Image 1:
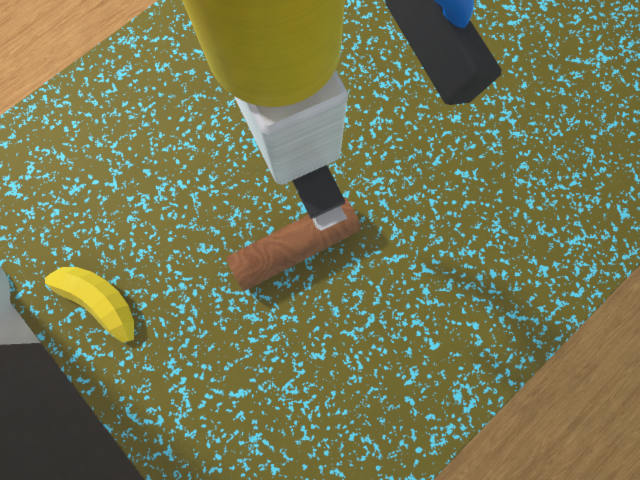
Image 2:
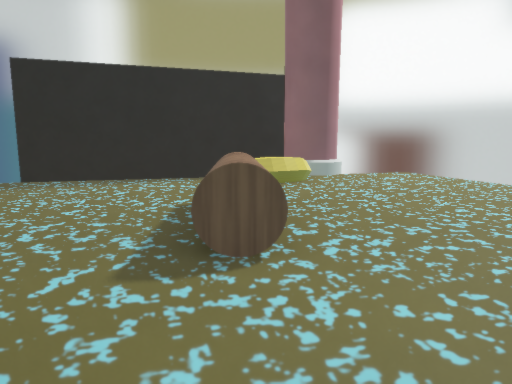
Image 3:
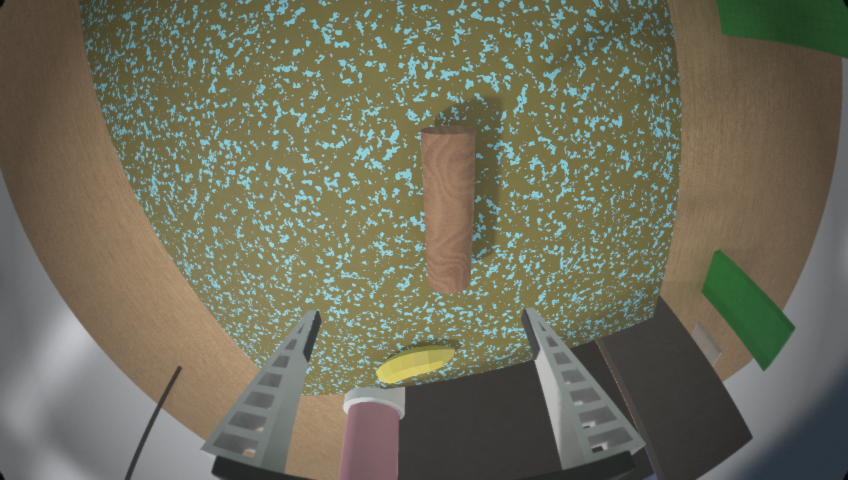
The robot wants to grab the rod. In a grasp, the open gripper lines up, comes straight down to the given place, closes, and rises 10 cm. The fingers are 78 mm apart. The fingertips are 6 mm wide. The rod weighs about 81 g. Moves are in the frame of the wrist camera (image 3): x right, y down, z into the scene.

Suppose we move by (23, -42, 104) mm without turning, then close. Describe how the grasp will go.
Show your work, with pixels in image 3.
Open fingertips: (399, 222) and (507, 221)
Their height above the table: 32 mm
Way in: clear.
The fingers overlap it by 5 mm from their tips.
They meet a corner or a slope.
That's too steep for friction to hold.
Answer: It slips out of the fingers as they lift.

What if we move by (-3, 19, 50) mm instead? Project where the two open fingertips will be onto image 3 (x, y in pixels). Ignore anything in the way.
(347, 326) and (487, 325)

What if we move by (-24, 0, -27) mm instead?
(230, 328) and (472, 338)

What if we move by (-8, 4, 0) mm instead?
(302, 324) and (501, 325)

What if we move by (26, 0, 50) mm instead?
(398, 294) and (537, 290)
